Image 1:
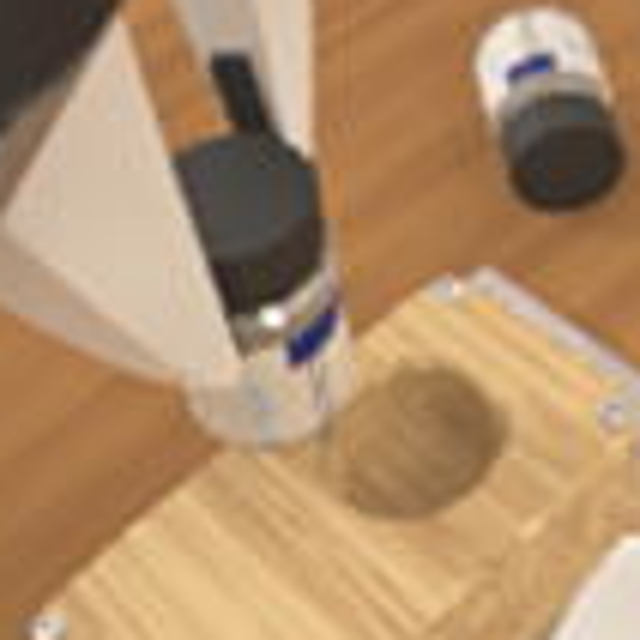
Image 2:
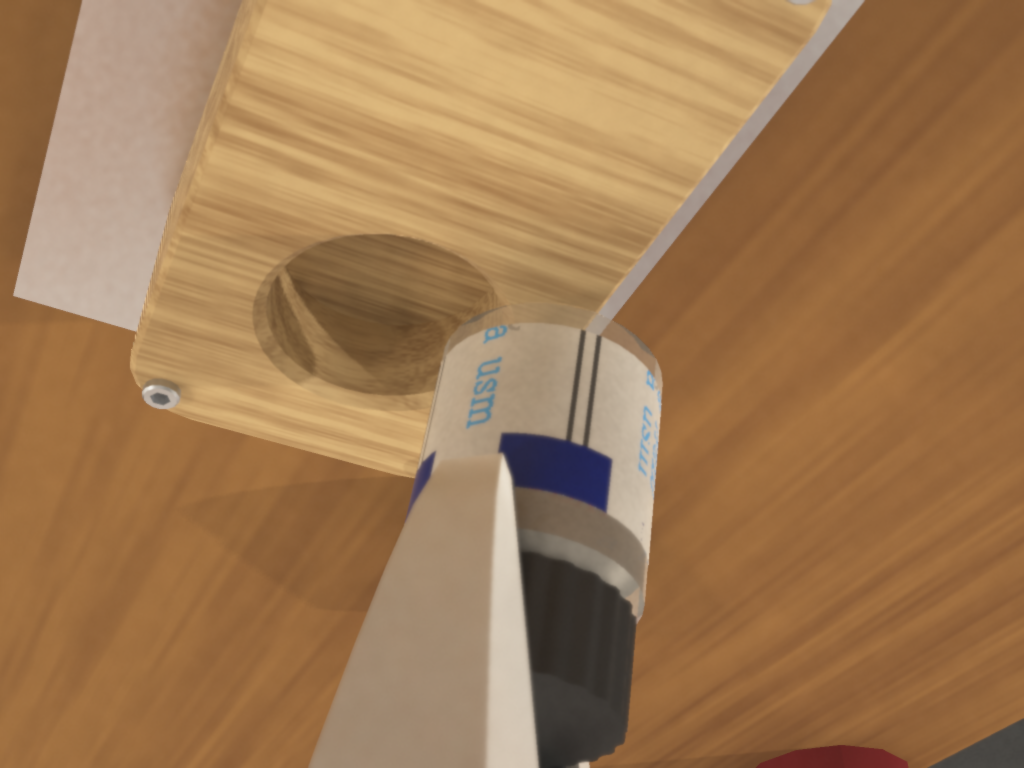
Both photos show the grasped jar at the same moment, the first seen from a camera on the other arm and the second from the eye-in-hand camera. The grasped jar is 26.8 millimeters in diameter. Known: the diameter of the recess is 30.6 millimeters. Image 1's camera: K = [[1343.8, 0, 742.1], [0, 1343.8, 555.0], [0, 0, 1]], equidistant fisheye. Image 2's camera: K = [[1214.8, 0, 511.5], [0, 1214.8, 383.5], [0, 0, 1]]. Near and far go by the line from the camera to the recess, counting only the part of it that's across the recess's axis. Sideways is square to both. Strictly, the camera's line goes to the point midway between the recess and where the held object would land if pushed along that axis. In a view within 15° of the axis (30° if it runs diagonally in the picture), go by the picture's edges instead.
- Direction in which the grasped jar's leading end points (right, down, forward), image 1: [-0.13, 0.50, 0.85]
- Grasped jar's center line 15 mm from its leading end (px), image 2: [537, 465]
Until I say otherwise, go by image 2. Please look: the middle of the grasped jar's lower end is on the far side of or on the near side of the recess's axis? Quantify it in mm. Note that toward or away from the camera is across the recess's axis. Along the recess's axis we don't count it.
4 mm to the near side
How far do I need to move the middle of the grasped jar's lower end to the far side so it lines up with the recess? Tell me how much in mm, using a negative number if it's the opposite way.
4
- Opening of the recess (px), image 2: [384, 329]
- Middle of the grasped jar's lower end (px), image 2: [553, 364]
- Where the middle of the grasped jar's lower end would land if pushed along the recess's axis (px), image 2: [551, 312]
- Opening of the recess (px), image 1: [409, 435]
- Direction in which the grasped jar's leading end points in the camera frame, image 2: [0.14, -0.78, 0.61]
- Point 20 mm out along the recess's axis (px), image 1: [381, 358]
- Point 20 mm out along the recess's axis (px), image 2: [373, 454]
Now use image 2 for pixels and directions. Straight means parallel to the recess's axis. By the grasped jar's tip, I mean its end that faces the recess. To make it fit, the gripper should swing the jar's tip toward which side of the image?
Left
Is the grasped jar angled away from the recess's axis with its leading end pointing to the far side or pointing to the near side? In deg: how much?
2.7 degrees to the near side
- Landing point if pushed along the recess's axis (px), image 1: [289, 424]
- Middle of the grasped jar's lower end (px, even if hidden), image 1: [274, 393]
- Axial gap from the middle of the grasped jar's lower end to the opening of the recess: 9 mm
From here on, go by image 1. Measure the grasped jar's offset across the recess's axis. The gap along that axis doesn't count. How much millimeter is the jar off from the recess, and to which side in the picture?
18 mm to the left
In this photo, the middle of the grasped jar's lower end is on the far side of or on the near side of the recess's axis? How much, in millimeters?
13 mm to the far side
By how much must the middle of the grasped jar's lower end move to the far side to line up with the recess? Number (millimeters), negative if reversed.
-13
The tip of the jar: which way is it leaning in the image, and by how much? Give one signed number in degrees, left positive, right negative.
7.3°
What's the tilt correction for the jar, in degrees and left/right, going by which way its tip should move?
7.3° right
